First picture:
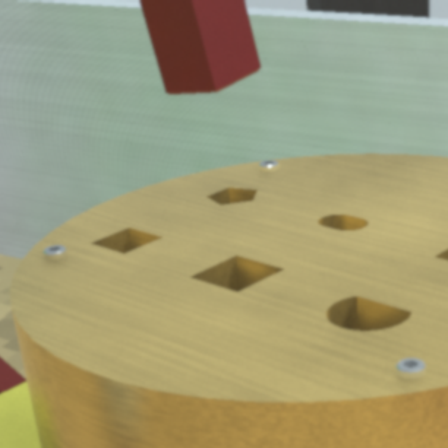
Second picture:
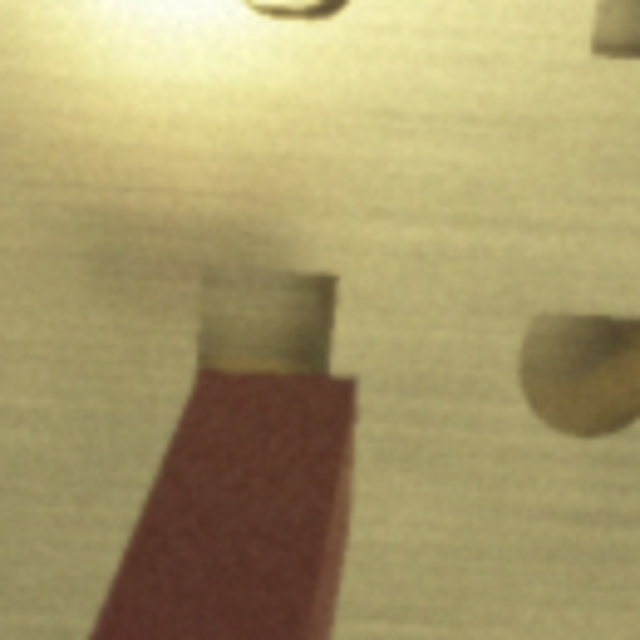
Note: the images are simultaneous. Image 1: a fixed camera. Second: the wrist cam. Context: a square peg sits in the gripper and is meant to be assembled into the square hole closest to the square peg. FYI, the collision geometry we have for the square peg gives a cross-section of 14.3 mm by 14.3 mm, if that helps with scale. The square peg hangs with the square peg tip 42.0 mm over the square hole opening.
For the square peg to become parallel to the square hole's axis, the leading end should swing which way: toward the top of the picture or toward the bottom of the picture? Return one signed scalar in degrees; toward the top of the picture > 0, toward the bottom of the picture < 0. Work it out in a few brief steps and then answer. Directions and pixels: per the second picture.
Leading end at (277,447)
30 mm back along its center line: (239,582)
If it were straight, that would be at (294,550)
The difference has a component of 32.9 px toward the bottom of the picture
At about 12.2 px/mm, that's 32.9 / 12.2 = 2.7 mm
Its tail end leans asin(2.7 / 30) = 5° that way, so its leading end points toward the top of the picture
So: -5
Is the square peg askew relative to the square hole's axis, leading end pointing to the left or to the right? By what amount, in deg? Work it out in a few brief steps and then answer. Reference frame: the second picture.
Leading end at (277,447)
30 mm back along its center line: (239,582)
If it were straight, that would be at (294,550)
The difference has a component of 53.4 px to the left
At about 12.69 px/mm, that's 53.4 / 12.69 = 4.2 mm
Its tail end leans asin(4.2 / 30) = 8° that way, so its leading end points to the right
So: Right, 8°
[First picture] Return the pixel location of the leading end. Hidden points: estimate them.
(214,83)
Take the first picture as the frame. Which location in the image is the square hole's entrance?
(237,273)
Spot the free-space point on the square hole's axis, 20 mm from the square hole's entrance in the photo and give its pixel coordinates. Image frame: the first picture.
(228,186)
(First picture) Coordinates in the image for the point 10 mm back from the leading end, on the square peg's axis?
(201,33)
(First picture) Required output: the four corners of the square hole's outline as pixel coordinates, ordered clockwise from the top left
(189,277), (236,255), (284,269), (237,292)
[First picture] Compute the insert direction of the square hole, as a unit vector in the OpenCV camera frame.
[0.07, 0.85, 0.51]
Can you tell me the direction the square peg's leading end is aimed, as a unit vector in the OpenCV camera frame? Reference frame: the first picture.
[0.23, 0.84, 0.49]
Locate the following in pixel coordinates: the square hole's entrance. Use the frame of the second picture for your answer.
(265,340)
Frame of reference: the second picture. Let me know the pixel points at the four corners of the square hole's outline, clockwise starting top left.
(202,266), (338,274), (325,411), (193,403)
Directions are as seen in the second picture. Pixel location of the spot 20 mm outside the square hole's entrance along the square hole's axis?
(272,382)
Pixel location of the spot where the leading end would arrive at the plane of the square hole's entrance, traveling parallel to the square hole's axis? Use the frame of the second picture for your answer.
(260,346)
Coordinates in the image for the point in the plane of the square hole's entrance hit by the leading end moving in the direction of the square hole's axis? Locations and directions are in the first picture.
(233,273)
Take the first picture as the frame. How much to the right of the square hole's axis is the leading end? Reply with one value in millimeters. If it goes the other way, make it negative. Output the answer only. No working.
-0.8
